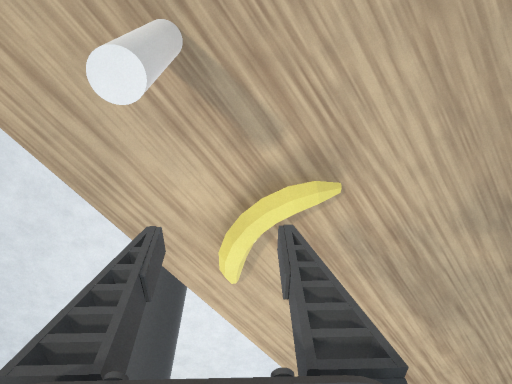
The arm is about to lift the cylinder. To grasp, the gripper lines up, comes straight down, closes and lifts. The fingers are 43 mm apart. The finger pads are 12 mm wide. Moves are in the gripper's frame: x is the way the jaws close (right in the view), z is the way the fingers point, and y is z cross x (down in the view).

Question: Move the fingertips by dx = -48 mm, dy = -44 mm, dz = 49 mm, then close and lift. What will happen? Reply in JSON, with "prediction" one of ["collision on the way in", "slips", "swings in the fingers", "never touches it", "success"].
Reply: {"prediction": "never touches it"}
